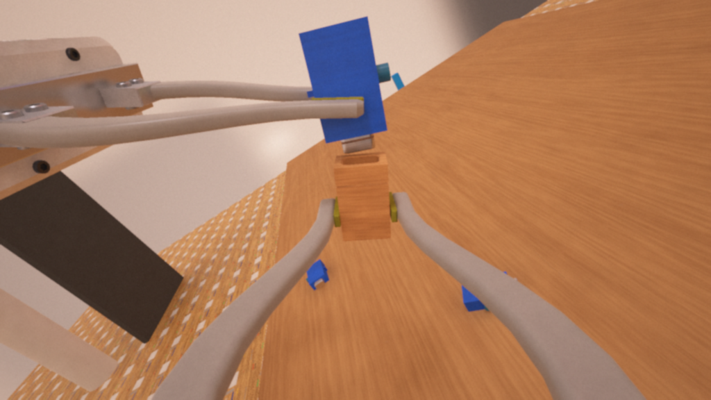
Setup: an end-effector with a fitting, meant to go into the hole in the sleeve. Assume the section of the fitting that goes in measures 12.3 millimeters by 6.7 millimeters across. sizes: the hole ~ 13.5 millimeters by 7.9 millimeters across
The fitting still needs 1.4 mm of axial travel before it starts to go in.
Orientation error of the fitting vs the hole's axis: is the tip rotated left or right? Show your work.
Tip at (359, 149)
30 mm back along its center line: (342, 65)
If it were straight, that would be at (352, 63)
The difference has a component of 10.3 px left
At about 2.93 px/mm, that's 10.3 / 2.93 = 3.5 mm
Its back end leans asin(3.5 / 30) = 7° that way, so its tip points right
Final answer: right

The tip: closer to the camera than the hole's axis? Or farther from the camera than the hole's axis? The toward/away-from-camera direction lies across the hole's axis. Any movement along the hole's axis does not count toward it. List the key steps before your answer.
Tip at (359, 149), hole at (360, 159)
Gap along the axis ≈ 1.4 mm
Pushed straight in, it lands at (360, 153)
Its miss has a component of 6.5 px farther from the camera
Scale that way ≈ 0.9 px/mm
Offset = 6.5 / 0.9 = 7.2 mm
Final answer: farther

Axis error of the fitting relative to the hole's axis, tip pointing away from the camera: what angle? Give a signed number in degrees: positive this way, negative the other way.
-7
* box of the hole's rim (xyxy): [341, 154, 379, 165]
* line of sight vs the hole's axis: 70°
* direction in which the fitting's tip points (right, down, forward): [0.21, 0.91, 0.35]
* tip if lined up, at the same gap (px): (360, 155)
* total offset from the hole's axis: 7.2 mm
